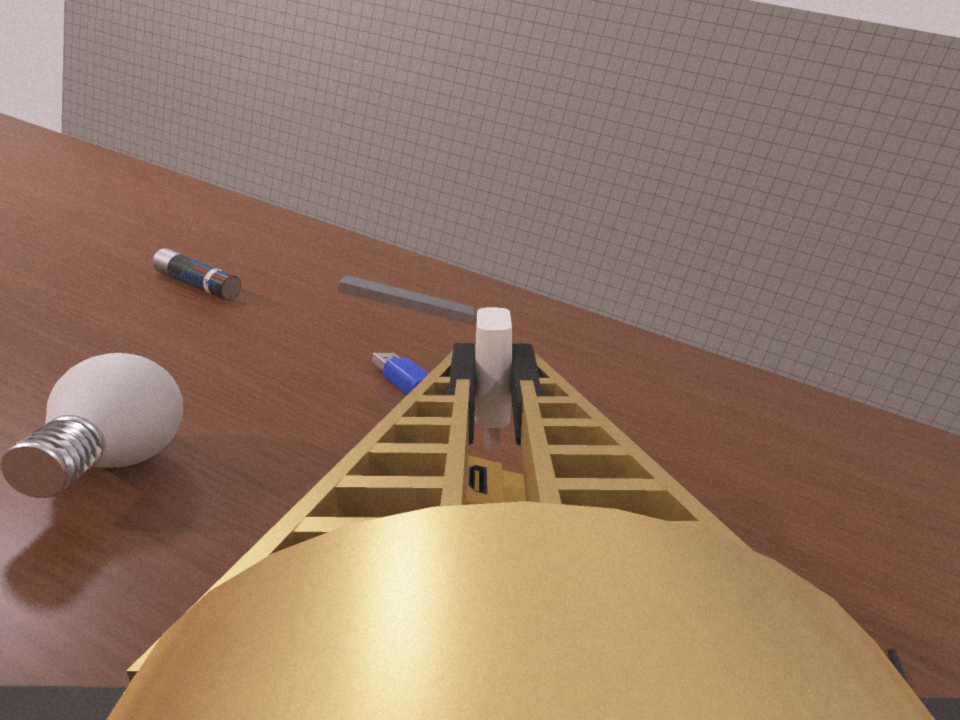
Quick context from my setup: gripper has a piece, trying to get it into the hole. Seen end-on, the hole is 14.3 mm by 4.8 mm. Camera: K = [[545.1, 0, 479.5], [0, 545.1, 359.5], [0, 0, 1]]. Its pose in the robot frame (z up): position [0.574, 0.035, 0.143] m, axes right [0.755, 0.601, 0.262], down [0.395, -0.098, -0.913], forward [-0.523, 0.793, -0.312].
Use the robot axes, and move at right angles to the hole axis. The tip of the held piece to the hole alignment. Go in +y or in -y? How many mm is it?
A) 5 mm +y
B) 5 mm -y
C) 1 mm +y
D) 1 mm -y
D
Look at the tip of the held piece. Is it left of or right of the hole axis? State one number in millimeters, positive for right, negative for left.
+1
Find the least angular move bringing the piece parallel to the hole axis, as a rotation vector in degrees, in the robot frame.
[-12, 9, 0]
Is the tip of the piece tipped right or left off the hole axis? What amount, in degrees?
14° right
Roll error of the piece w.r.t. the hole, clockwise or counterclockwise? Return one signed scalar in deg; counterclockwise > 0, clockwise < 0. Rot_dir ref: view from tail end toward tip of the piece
0
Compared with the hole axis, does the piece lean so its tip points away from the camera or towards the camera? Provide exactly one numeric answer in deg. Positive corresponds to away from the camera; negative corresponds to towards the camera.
+6
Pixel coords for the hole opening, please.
[477, 478]
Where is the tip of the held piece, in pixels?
[491, 438]
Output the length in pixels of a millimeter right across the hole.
3.4
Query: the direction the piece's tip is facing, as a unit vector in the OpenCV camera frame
[-0.01, 0.92, 0.39]
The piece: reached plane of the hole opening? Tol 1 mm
No
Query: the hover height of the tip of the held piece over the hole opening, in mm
13
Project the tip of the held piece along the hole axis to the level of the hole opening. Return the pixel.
[480, 476]
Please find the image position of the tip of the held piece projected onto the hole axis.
[489, 440]
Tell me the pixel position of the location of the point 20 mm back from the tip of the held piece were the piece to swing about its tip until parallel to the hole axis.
[510, 377]
